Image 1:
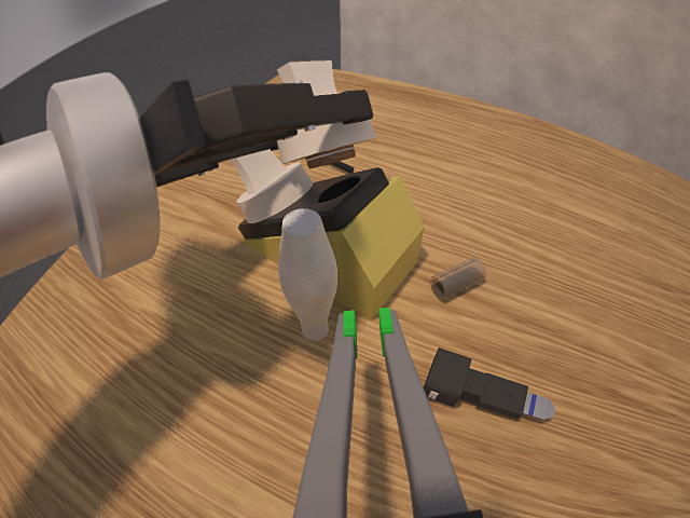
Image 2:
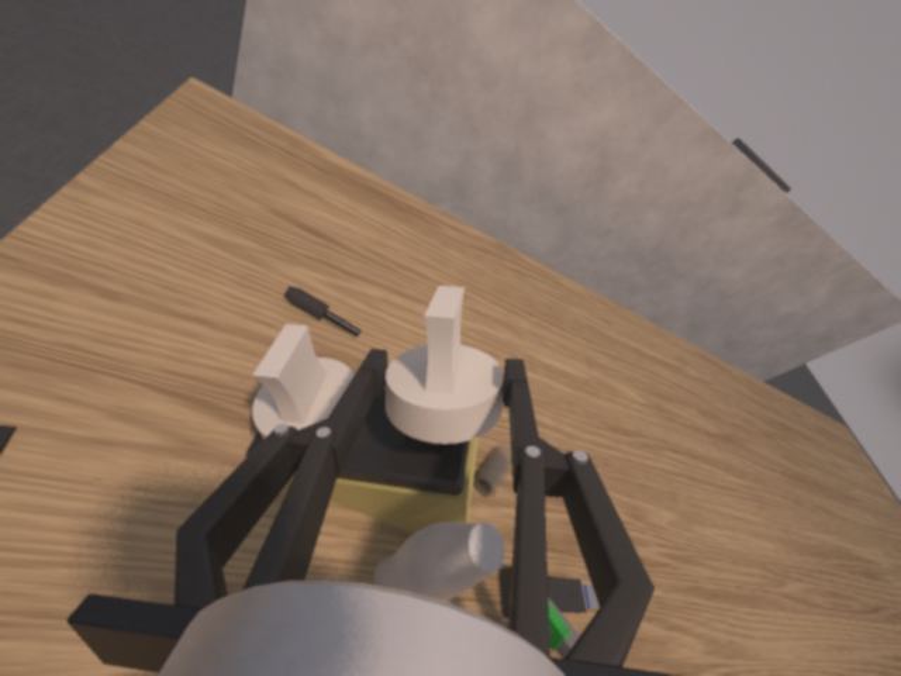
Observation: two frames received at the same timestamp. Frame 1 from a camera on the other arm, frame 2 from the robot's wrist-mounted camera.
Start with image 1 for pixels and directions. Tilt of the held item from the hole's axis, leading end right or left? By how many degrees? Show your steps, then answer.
Leading end at [332, 162]
50 mm back along its center line: [310, 83]
If it were straight, that would be at [291, 89]
The difference has a component of 20.0 px right
At about 1.72 px/mm, that's 20.0 / 1.72 = 11.6 mm
Its rear end leans asin(11.6 / 50) = 13° that way, so its leading end points left
=> 13 degrees left
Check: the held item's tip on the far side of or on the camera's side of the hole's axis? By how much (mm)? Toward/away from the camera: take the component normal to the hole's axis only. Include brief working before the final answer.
Image 1: leading end at [332, 162], hole at [338, 188]
Image 2: leading end at [444, 413], hole at [431, 428]
Let g be the gap along the axis, d the offset away from image 1's camera, and s the offset to the right in image 1
s ≈ 4.6 mm
In image 1 it looks 15.2 mm out along the axis: 0.97 g + 0.26 d = 15.2
In image 2 it looks 6.4 mm out along the axis: 0.53 g + 0.72 d + 0.44 s = 6.4
Solving: g = 17.5 mm, d = -6.8 mm
=> 6.8 mm to the camera's side
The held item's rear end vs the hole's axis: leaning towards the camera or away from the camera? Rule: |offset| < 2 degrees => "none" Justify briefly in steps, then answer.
If it were straight, the held item would be seen about 79° from end-on
It's seen about 89° from end-on
Its rear end leans 89 - 79 = 10° away from the camera, so its leading end points towards the camera
=> away
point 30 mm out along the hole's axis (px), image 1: [315, 147]
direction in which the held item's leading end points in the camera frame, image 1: [0.26, 0.93, 0.25]
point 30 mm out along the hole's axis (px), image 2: [426, 395]
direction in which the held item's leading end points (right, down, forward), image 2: [-0.01, 0.87, 0.49]
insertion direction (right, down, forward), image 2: [0.05, 0.70, 0.71]
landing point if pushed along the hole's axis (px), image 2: [445, 431]
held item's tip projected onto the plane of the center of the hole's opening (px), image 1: [346, 187]
